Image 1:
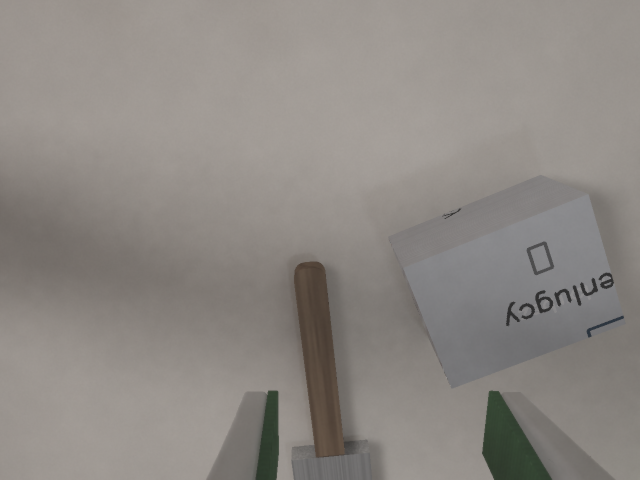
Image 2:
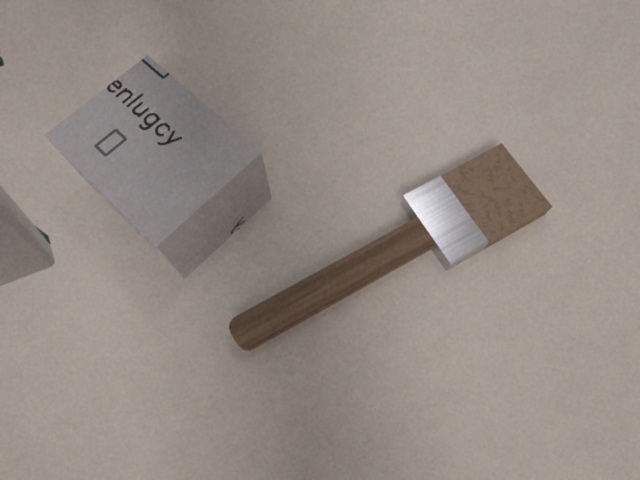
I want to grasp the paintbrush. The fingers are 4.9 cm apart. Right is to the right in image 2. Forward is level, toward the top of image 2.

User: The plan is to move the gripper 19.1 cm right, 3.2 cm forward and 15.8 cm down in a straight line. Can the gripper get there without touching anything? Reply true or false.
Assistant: true
